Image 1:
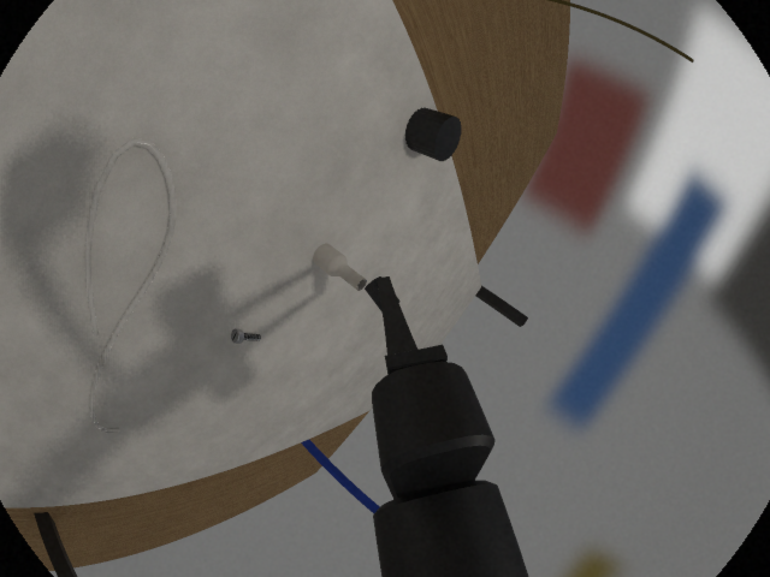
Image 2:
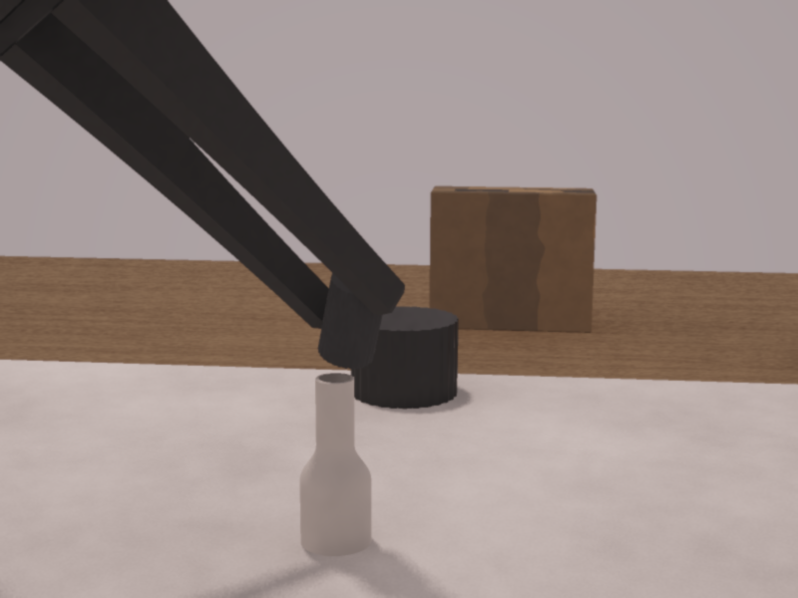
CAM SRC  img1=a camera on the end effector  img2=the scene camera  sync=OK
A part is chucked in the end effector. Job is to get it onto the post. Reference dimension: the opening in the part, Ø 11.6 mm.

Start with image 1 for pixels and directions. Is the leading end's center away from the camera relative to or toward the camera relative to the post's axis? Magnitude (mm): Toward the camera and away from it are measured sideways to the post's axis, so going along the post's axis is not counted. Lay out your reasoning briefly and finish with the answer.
Image 1: leading end at [373, 282], post at [361, 284]
Image 2: leading end at [345, 352], post at [334, 377]
Let g be the gap along the axis, d the offset away from image 1's camera, and s the offset downward in image 1
s ≈ -6.4 mm
In image 1 it looks 5.7 mm out along the axis: 0.88 g + 0.48 d + 0.01 s = 5.7
In image 2 it looks 3.2 mm across the axis (right is positive): 0.97 d - 0.26 s = 3.2
Solving: g = 5.7 mm, d = 1.6 mm
Answer: away, 1.6 mm
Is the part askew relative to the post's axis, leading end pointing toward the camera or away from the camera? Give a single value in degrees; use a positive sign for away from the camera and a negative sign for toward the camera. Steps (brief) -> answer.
Leading end at [373, 282]
10 mm back along its center line: [380, 293]
If it were straight, that would be at [382, 290]
The difference has a component of 1.3 px away from the camera
At about 0.55 px/mm, that's 1.3 / 0.55 = 2.4 mm
Its rear end leans asin(2.4 / 10) = 14° that way, so its leading end points toward the camera
Answer: -14
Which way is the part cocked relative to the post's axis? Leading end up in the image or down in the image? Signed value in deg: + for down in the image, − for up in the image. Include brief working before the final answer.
Leading end at [373, 282]
10 mm back along its center line: [380, 293]
If it were straight, that would be at [382, 290]
The difference has a component of 3.5 px down in the image
At about 1.34 px/mm, that's 3.5 / 1.34 = 2.6 mm
Its rear end leans asin(2.6 / 10) = 15° that way, so its leading end points up in the image
Answer: -15
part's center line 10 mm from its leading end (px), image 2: [351, 323]
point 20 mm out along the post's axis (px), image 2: [334, 308]
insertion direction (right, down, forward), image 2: [0.00, 0.98, 0.21]
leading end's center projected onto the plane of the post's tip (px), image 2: [345, 372]
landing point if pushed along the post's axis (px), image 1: [367, 278]
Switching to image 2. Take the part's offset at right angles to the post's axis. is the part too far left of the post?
no
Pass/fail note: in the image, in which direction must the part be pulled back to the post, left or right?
Left
